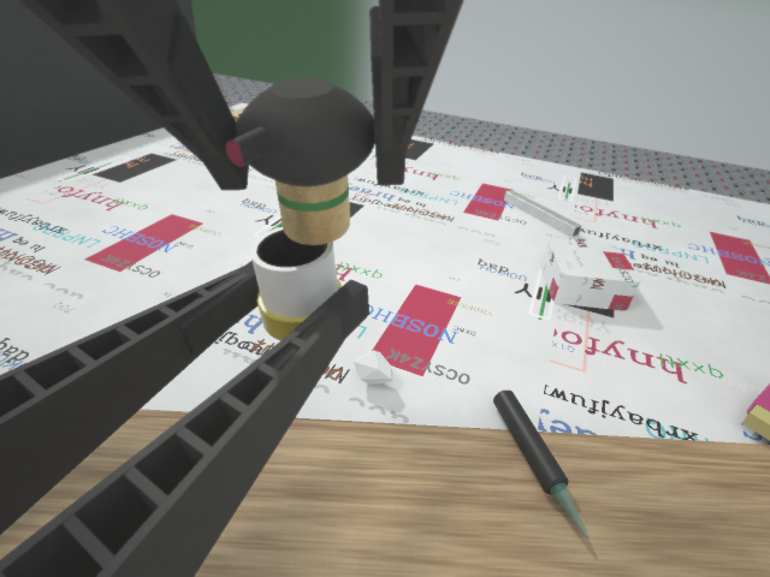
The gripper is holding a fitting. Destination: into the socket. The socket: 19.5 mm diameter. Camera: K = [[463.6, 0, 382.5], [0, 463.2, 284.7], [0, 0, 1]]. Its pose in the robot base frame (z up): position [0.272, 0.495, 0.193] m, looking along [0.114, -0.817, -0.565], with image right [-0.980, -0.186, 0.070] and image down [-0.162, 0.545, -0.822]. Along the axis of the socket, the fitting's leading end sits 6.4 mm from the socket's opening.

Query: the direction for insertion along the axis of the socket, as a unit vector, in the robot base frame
[-0.07, -0.09, -0.99]

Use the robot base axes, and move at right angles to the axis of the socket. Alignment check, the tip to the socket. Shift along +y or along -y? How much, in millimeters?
+y, 2 mm

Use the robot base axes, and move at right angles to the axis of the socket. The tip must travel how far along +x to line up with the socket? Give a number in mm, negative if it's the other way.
+8

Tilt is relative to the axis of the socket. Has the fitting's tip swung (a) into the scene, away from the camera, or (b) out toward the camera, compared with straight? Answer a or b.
a

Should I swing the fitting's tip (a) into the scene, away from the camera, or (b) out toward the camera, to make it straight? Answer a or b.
b

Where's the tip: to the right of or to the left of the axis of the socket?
Right

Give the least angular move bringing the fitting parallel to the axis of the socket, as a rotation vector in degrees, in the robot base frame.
[1, 1, 0]

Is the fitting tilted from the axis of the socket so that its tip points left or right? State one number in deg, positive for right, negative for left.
-1

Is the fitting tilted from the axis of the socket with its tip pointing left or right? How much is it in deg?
Left, 1°
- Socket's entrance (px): (292, 246)
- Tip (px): (317, 226)
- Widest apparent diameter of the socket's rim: 67 px
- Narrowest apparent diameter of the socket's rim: 36 px
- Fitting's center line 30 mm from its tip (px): (305, 123)
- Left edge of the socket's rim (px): (258, 250)
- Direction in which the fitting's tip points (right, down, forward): [0.00, 0.76, 0.65]
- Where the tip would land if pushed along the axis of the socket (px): (319, 245)
